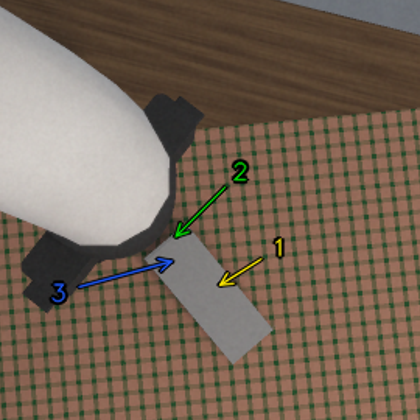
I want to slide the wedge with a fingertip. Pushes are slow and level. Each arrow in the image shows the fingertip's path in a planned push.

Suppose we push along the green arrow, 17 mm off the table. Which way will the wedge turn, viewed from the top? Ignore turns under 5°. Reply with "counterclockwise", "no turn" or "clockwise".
counterclockwise
